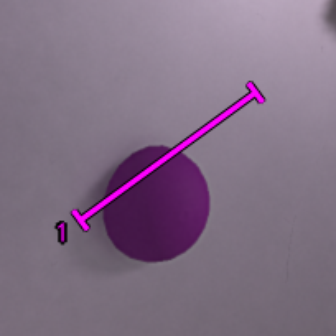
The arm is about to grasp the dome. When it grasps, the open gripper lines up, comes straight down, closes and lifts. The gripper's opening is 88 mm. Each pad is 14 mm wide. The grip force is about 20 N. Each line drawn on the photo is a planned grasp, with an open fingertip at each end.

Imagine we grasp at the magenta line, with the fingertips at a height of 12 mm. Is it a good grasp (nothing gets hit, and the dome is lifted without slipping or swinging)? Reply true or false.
false
